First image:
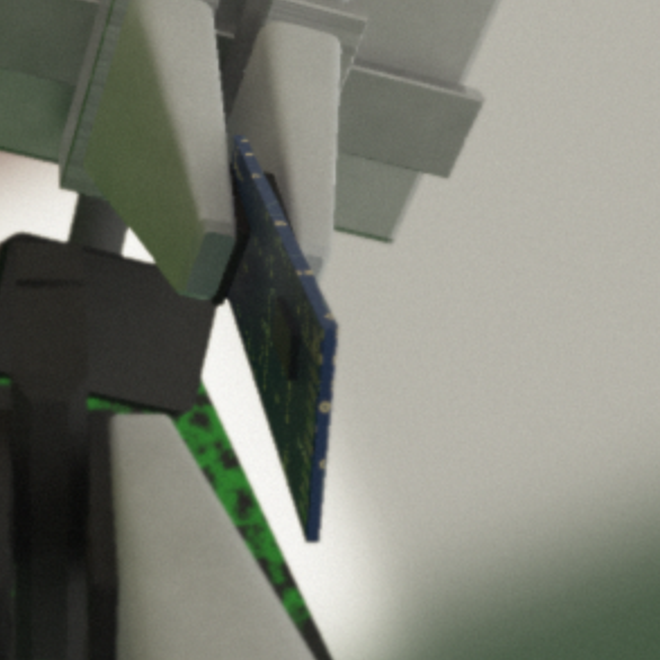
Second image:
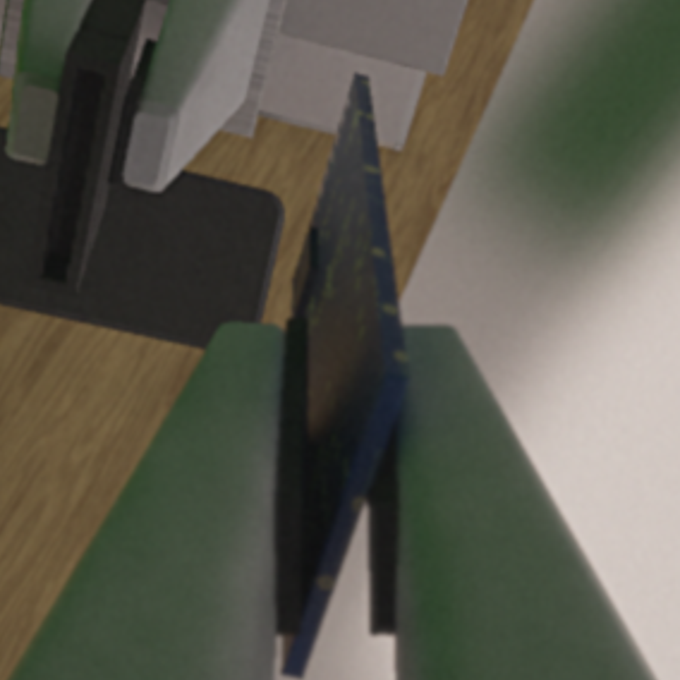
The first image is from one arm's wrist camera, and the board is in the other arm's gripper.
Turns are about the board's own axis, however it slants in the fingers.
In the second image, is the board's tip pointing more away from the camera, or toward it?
Away
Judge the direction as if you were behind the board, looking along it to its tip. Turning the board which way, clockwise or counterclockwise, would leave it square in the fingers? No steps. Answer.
Counterclockwise
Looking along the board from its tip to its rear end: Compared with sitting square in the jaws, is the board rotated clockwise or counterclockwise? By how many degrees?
Counterclockwise, 15.5 deg
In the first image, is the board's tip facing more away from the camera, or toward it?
Toward
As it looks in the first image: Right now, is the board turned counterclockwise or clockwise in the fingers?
Counterclockwise
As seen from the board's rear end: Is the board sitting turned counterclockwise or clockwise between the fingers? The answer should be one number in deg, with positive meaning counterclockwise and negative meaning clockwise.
-15.5
